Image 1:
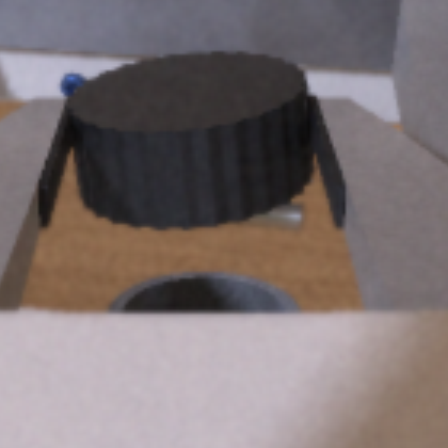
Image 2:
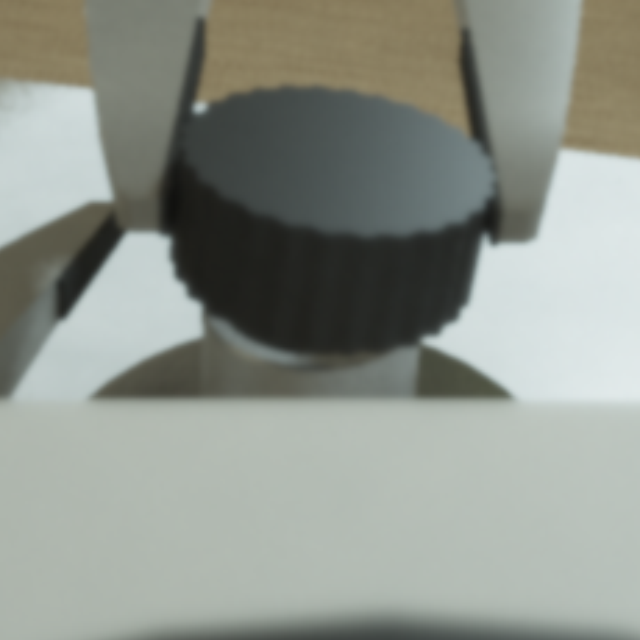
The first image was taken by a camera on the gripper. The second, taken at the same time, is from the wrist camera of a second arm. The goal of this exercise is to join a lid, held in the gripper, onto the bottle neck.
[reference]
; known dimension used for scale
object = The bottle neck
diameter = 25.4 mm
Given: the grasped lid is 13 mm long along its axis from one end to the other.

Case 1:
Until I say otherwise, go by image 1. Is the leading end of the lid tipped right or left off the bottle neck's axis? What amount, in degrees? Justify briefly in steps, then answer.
Leading end at [196, 180]
10 mm back along its center line: [188, 109]
If it were straight, that would be at [196, 109]
The difference has a component of 8.0 px left
At about 7.68 px/mm, that's 8.0 / 7.68 = 1.0 mm
Its upper end leans asin(1.0 / 10) = 6° that way, so its leading end points right
Answer: Right, 6°
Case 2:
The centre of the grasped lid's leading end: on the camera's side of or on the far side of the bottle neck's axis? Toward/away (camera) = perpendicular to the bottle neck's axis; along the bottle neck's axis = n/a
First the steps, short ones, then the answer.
Image 1: leading end at [196, 180], bottle neck at [204, 312]
Image 2: leading end at [322, 263], bottle neck at [311, 301]
Let g be the gap along the axis, d the offset away from image 1's camera, and s the offset to the right in image 1
s ≈ -1.1 mm
In image 1 it looks 17.5 mm out along the axis: 0.89 g + 0.46 d = 17.5
In image 2 it looks 3.9 mm out along the axis: 0.83 g - 0.56 d = 3.9
Solving: g = 13.2 mm, d = 12.6 mm
Answer: Far side
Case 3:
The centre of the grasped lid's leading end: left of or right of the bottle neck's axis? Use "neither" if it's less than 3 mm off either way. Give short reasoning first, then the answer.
Leading end at [196, 180], bottle neck at [204, 312]
Gap along the axis ≈ 13.2 mm
Pushed straight on, it lands at [196, 269]
Its miss has a component of 8.0 px left
Scale that way ≈ 7.6 px/mm
Offset = 8.0 / 7.6 = 1.1 mm
Answer: neither
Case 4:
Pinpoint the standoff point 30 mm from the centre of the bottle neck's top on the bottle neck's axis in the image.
[205, 90]
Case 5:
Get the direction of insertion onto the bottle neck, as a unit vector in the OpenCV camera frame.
[0.00, 0.97, 0.26]
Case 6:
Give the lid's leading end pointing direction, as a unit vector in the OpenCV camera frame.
[0.10, 0.96, 0.26]
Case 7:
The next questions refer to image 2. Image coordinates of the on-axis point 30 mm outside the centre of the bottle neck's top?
[319, 63]
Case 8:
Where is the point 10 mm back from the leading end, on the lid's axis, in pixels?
[335, 178]
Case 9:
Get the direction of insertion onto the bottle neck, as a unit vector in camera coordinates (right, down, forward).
[-0.05, 0.90, 0.43]
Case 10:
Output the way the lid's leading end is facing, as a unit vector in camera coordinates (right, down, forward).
[-0.16, 0.90, 0.42]
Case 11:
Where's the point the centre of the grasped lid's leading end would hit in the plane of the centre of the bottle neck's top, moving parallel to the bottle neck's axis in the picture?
[318, 368]
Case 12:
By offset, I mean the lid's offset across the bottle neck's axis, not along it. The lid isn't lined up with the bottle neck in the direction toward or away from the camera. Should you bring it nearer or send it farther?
Farther
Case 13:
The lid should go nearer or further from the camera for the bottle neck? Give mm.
Further, 12.7 mm.
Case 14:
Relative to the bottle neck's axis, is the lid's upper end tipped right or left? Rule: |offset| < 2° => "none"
Right
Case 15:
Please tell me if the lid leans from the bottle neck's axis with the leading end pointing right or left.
Left
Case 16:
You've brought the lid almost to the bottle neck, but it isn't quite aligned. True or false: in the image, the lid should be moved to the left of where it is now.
True
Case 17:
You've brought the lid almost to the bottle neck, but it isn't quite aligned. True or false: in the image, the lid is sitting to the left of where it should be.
False
